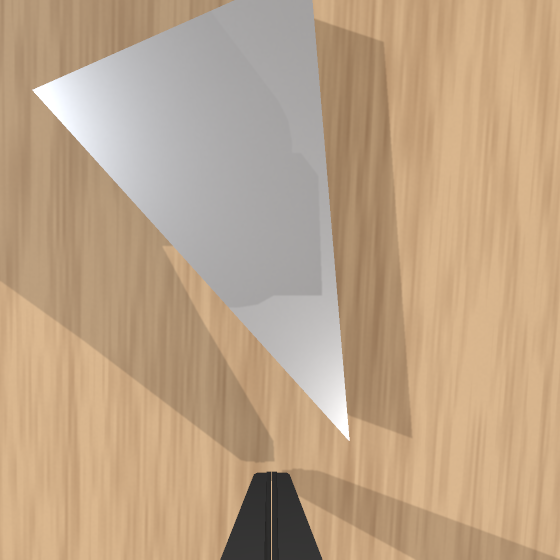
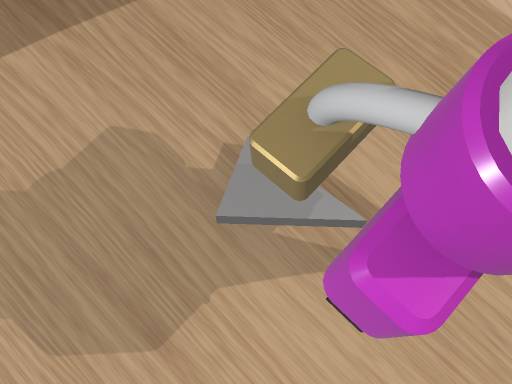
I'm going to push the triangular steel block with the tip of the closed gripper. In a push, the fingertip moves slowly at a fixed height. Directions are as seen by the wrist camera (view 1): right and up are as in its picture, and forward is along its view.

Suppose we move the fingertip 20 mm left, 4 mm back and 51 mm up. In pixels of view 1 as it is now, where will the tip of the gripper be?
[176, 242]

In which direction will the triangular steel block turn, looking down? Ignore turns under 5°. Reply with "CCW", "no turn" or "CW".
no turn
